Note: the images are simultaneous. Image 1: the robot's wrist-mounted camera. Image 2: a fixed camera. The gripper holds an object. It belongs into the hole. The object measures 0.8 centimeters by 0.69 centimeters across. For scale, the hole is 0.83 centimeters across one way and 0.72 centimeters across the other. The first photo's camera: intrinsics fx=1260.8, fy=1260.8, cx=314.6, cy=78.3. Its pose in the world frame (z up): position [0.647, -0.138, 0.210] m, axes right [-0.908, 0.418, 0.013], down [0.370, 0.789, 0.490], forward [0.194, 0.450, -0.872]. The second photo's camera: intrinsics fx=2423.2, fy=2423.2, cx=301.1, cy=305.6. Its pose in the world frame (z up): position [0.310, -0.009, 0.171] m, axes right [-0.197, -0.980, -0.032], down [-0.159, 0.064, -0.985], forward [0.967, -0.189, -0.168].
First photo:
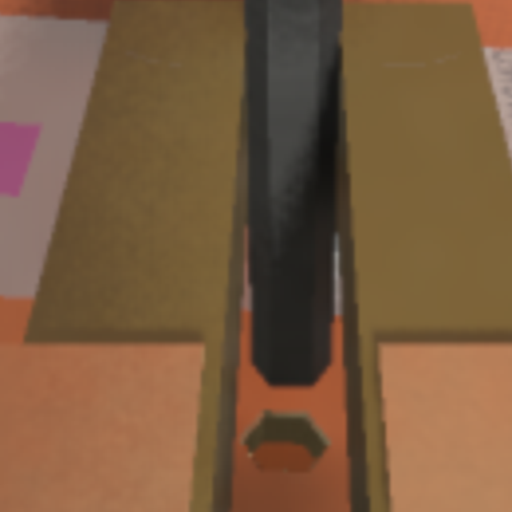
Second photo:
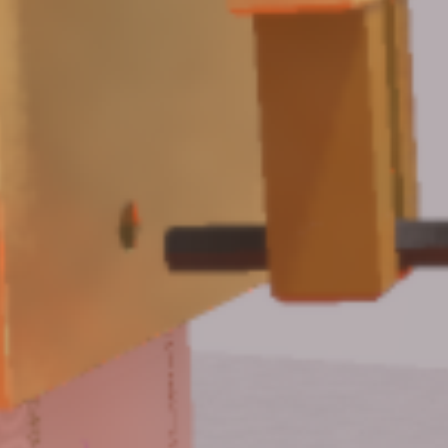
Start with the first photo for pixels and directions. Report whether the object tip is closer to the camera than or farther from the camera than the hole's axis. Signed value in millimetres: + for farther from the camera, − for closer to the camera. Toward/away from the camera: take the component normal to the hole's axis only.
3
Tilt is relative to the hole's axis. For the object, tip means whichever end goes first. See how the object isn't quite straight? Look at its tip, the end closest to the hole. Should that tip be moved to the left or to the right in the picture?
Left
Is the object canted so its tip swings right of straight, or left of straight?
Right
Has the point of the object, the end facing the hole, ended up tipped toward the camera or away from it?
Away from it
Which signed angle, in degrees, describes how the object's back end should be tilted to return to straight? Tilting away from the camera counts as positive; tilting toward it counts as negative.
+2°
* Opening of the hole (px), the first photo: [285, 440]
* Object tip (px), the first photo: [291, 362]
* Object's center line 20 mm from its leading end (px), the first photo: [292, 196]
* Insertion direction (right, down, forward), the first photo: [-0.08, 0.87, 0.49]
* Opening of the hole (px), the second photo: [129, 227]
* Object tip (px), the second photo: [170, 249]
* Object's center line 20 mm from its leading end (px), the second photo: [294, 246]
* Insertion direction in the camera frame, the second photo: [-0.95, -0.02, 0.31]
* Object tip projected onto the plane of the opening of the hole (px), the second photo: [129, 248]
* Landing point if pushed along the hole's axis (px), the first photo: [286, 415]
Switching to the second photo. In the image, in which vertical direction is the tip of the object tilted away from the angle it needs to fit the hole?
Down
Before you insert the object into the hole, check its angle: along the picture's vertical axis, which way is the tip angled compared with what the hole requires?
Down
